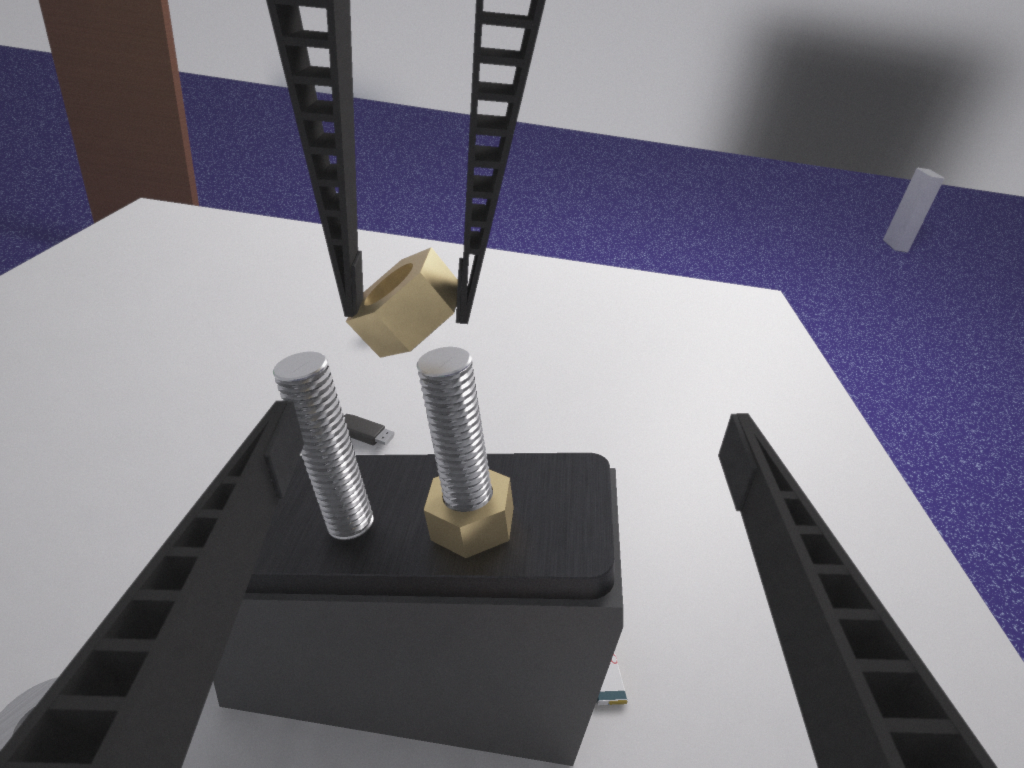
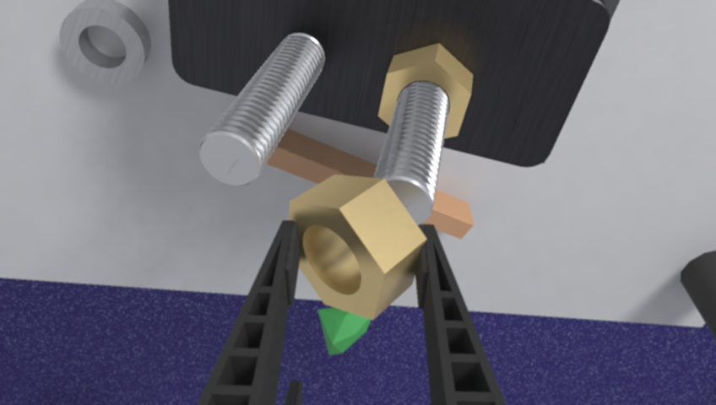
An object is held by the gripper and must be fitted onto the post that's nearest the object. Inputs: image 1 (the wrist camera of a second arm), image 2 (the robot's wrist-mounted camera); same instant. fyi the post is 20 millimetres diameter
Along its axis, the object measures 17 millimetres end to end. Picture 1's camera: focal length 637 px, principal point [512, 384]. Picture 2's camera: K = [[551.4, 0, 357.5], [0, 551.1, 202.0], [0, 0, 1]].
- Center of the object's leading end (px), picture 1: [421, 322]
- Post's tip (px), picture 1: [443, 359]
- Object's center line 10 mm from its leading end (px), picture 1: [402, 300]
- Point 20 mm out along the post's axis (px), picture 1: [434, 307]
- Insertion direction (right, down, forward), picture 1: [0.10, 0.84, 0.54]
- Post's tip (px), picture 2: [399, 204]
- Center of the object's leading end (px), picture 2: [373, 229]
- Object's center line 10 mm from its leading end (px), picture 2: [349, 247]
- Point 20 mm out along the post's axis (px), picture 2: [389, 250]
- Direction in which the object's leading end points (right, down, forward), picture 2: [0.66, -0.44, 0.61]
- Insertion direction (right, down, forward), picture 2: [0.20, -0.61, 0.77]
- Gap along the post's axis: 14.4 mm
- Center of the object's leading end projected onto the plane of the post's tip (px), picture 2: [382, 197]
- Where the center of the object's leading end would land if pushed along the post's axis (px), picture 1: [429, 358]

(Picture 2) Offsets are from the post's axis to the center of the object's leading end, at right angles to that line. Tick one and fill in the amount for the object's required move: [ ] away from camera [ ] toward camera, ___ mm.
Away from camera, 1.0 mm

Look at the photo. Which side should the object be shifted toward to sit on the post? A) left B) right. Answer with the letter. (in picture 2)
B

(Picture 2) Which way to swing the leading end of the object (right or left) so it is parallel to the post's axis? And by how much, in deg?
Left, 29 degrees

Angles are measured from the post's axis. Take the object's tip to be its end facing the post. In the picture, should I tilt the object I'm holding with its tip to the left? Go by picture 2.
Yes

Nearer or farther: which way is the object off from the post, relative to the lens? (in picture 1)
Farther

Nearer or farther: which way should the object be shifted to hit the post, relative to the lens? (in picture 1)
Nearer
